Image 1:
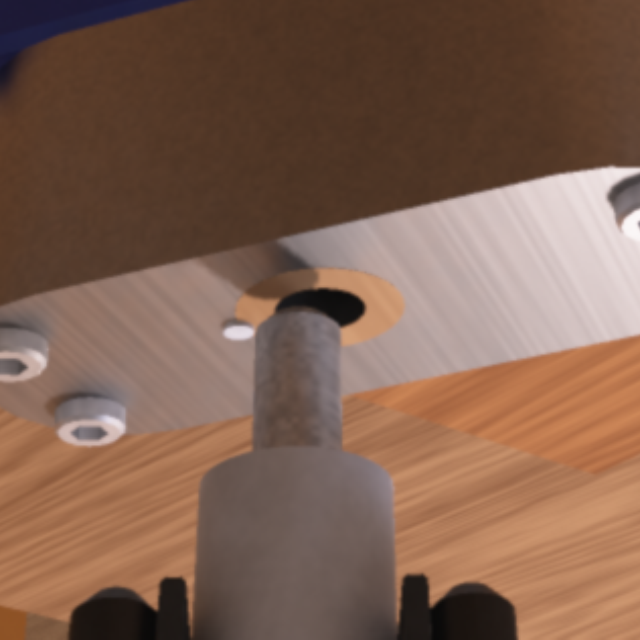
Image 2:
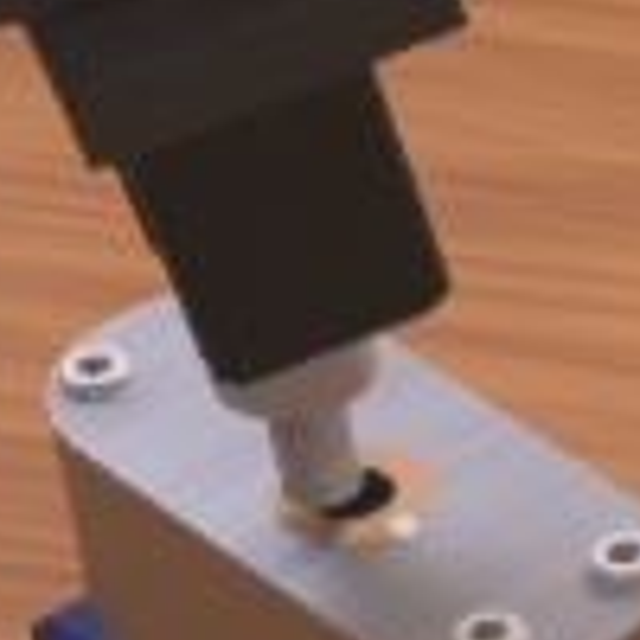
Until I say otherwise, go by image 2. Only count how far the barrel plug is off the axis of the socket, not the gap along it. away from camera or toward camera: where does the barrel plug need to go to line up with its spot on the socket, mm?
away from camera, 2 mm

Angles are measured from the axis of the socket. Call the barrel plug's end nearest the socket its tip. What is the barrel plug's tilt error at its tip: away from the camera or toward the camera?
The tip is off by 1.9° away from the camera.

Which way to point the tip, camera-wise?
Toward the camera.

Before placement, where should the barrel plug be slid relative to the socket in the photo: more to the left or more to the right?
It should be slid more to the right.
